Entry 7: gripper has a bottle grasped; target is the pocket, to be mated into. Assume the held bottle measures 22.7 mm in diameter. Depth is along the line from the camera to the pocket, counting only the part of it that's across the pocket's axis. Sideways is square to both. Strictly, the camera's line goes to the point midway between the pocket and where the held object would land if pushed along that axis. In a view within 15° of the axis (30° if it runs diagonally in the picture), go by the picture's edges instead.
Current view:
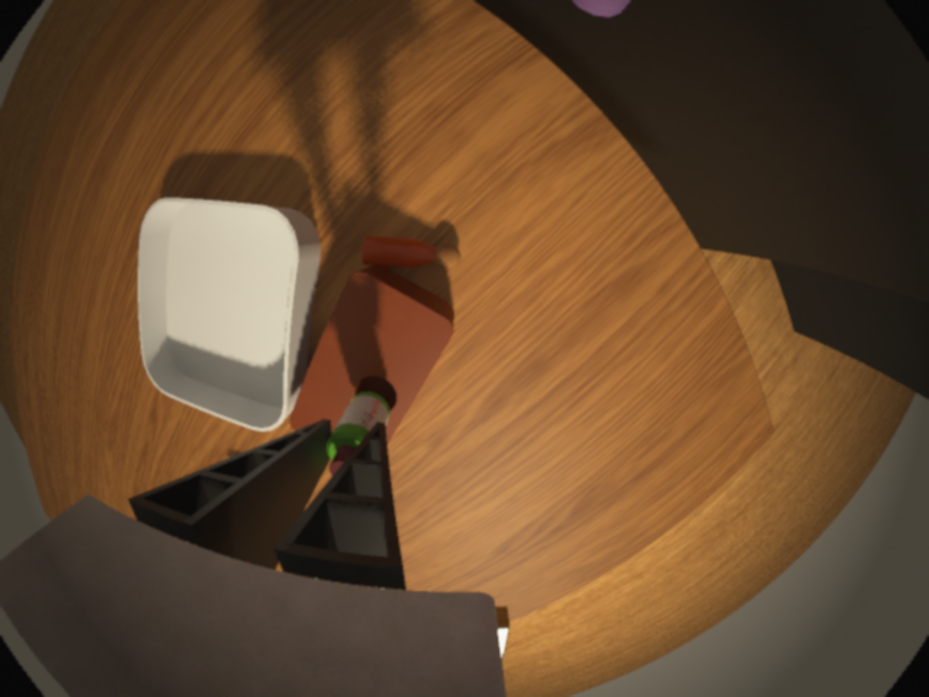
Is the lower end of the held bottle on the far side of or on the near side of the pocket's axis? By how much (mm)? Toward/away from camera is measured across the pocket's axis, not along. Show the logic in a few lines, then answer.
Leading end at (370, 408), pocket at (375, 395)
Gap along the axis ≈ 10.7 mm
Pushed straight in, it lands at (374, 400)
Its miss has a component of 4.2 px to the far side
Scale that way ≈ 1.49 px/mm
Offset = 4.2 / 1.49 = 2.8 mm
Answer: Far side, 2.8 mm
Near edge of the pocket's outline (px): (384, 378)
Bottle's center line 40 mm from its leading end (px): (350, 451)
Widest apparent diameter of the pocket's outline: 44 px
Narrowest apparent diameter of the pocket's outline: 38 px
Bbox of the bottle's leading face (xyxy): [354, 393, 386, 423]
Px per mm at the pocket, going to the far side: 1.5
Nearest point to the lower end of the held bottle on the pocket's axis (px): (371, 404)
